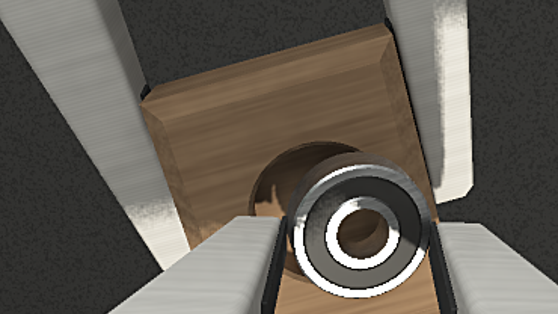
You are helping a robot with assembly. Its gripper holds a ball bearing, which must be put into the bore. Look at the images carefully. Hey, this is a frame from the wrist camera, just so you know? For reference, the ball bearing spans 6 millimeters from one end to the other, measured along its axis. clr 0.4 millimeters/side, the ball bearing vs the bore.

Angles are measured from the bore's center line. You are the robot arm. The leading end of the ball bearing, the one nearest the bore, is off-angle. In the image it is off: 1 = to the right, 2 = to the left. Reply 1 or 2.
2
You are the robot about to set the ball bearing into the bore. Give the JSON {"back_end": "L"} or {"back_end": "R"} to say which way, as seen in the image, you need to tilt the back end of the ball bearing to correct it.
{"back_end": "L"}
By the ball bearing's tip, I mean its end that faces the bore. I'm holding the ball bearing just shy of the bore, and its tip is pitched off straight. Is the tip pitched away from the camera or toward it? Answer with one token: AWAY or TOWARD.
TOWARD
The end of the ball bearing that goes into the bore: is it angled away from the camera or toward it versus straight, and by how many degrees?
Toward the camera, 3.5°
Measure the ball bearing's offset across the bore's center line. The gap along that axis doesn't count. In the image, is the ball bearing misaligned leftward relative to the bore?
No
